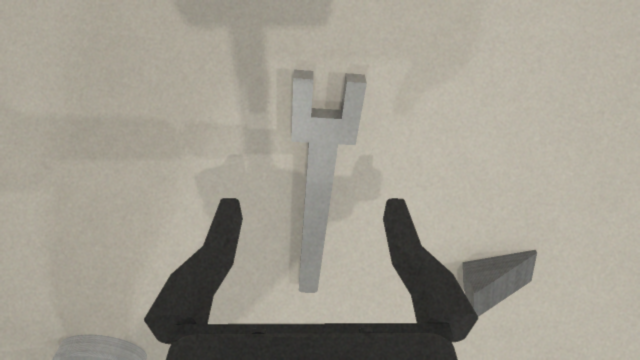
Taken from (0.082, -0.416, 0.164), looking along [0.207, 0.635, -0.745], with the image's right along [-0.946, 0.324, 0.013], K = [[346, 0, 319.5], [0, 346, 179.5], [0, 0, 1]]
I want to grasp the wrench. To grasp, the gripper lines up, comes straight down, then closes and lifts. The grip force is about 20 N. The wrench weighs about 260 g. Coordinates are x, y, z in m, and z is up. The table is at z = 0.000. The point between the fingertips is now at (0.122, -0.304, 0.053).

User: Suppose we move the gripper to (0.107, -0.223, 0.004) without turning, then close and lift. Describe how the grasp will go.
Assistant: A finger hits the wrench on the way in.

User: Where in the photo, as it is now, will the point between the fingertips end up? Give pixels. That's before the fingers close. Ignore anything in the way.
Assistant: (371, 228)

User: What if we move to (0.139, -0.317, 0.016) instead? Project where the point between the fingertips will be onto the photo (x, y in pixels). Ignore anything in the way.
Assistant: (275, 151)

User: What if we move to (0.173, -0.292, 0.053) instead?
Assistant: (229, 247)

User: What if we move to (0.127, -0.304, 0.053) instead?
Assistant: (302, 212)

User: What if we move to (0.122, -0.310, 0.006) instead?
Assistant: (310, 141)

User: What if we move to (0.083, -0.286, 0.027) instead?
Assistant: (393, 179)

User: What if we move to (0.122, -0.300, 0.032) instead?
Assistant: (316, 185)
